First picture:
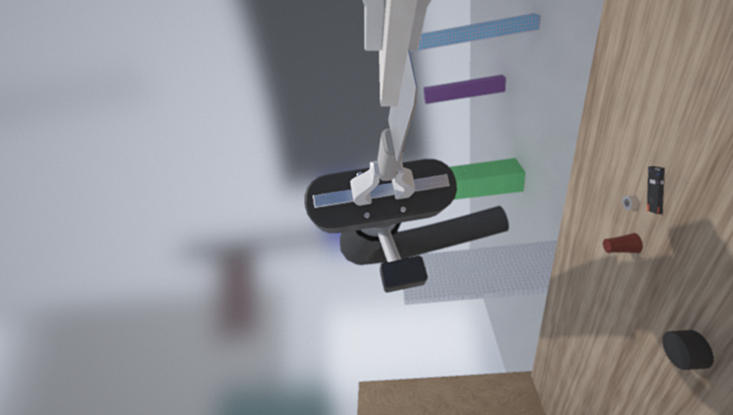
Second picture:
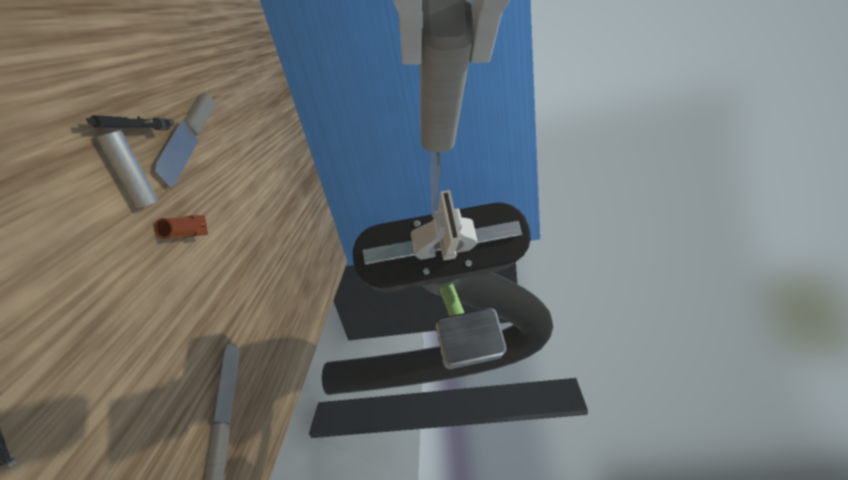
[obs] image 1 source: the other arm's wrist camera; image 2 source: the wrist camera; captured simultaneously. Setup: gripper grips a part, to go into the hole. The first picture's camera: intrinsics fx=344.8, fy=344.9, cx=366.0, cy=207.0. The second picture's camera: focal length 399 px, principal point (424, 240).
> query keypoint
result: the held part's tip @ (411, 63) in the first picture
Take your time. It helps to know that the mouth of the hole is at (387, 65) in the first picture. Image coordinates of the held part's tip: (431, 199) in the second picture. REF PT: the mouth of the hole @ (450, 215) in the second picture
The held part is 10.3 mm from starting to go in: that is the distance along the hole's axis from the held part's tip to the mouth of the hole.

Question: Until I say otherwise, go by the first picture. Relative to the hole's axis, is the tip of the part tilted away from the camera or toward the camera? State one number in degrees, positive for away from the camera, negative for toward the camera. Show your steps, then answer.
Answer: Tip at (411, 63)
50 mm back along its center line: (397, 121)
If it were straight, that would be at (398, 124)
The difference has a component of 2.2 px away from the camera
At about 1.77 px/mm, that's 2.2 / 1.77 = 1.2 mm
Its back end leans asin(1.2 / 50) = 1° that way, so its tip points toward the camera
=> -1

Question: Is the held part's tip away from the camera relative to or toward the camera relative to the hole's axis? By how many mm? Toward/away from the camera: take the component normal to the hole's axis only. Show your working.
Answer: The first picture: tip at (411, 63), hole at (387, 65)
The second picture: tip at (431, 199), hole at (450, 215)
Let g be the gap along the axis, d the offset away from the first picture's camera, and s the offset to the right in the first picture
s ≈ 8.2 mm
In the first picture it looks -1.8 mm out along the axis: 0.58 g - 0.81 d + 0.04 s = -1.8
In the second picture it looks 6.0 mm out along the axis: 0.28 g + 0.77 d - 0.57 s = 6.0
Solving: g = 10.4 mm, d = 10.1 mm
=> Away, 10.1 mm

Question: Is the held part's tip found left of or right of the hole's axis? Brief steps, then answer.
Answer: Tip at (411, 63), hole at (387, 65)
Gap along the axis ≈ 10.3 mm
Pushed straight in, it lands at (415, 44)
Its miss has a component of 23.7 px right
Scale that way ≈ 2.9 px/mm
Offset = 23.7 / 2.9 = 8.2 mm
=> Right

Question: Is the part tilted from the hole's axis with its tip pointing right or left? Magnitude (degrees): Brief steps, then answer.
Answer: Tip at (411, 63)
50 mm back along its center line: (397, 121)
If it were straight, that would be at (398, 124)
The difference has a component of 1.2 px left
At about 1.93 px/mm, that's 1.2 / 1.93 = 0.6 mm
Its back end leans asin(0.6 / 50) = 1° that way, so its tip points right
=> Right, 1 degree

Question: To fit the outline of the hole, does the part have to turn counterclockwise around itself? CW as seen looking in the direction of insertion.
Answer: Yes

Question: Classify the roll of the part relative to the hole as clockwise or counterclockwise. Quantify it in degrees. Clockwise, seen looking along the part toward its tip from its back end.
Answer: Clockwise, 9 degrees
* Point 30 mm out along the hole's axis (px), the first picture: (383, 109)
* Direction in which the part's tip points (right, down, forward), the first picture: [0.02, -0.20, -0.98]
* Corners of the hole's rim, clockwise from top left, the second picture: (443, 193), (448, 192), (457, 237), (452, 238)
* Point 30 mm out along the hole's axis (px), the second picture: (454, 199)
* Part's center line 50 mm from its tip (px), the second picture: (434, 161)
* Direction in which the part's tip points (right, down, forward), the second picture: [-0.01, 0.24, 0.97]
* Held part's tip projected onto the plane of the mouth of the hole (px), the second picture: (431, 204)
